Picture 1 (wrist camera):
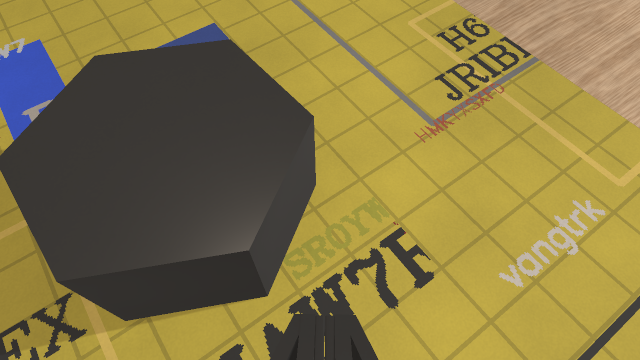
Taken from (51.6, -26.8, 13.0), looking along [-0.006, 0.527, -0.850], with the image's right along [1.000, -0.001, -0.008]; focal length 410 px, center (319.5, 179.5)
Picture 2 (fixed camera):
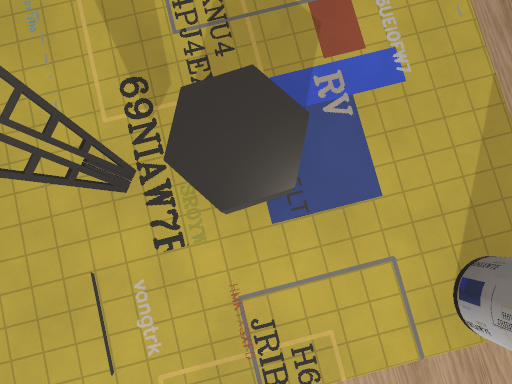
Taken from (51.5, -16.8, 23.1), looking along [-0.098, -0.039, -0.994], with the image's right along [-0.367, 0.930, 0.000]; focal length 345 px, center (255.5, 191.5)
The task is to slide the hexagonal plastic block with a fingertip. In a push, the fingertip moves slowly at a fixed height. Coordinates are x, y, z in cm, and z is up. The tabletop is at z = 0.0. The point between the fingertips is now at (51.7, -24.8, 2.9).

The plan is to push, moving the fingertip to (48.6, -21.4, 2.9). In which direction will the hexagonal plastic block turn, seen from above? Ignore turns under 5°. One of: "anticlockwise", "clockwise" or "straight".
straight

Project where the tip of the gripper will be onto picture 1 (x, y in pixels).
(212, 204)
